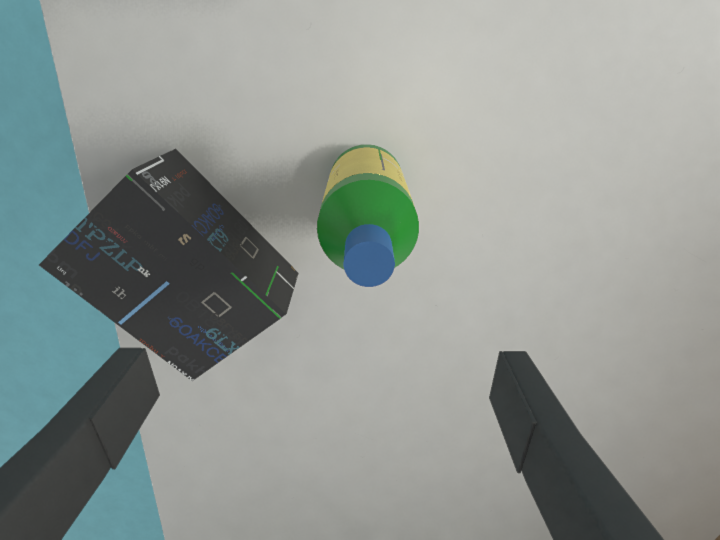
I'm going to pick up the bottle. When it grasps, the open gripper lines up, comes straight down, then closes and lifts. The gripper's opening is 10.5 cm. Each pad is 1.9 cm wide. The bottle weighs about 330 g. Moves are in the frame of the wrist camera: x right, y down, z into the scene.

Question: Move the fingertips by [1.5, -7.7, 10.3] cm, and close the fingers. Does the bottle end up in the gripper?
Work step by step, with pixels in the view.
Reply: Open fingertips: [274, 190] and [459, 192]
Their height above the table: 13.7 cm
Way in: clear.
Between the pads: nothing. They close 0.8 cm to the side of it.
Answer: No.
